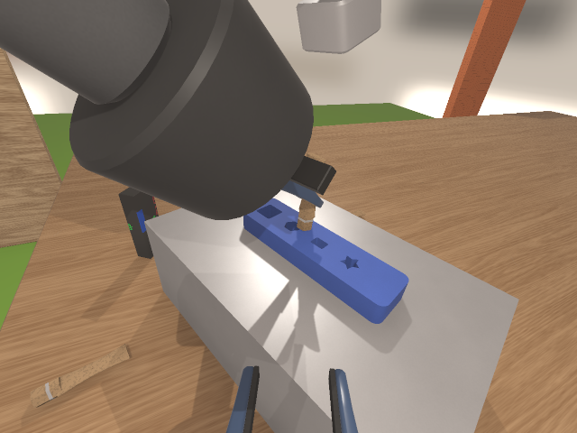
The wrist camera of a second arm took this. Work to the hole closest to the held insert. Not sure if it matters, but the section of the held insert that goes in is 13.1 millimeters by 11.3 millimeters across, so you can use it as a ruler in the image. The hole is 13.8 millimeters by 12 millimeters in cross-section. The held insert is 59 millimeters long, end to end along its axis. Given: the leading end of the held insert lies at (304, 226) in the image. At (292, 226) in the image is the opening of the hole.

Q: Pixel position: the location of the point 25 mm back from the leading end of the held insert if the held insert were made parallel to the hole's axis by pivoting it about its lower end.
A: (307, 199)
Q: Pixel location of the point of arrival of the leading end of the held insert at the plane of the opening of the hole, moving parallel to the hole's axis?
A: (304, 227)
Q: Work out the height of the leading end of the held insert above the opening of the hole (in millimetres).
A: 1
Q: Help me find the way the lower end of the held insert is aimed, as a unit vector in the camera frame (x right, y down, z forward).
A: [-0.12, 0.82, 0.56]
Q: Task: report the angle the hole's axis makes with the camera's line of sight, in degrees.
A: 54.2
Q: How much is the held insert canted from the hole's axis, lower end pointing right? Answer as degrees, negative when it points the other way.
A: -2.5
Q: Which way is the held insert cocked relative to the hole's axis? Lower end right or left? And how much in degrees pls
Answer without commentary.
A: 2.5 degrees left
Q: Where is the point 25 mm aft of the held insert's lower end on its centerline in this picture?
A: (309, 199)
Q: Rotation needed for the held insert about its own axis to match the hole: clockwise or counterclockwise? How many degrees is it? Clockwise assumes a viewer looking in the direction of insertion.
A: 3.5 degrees clockwise
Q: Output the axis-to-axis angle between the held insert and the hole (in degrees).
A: 2.6
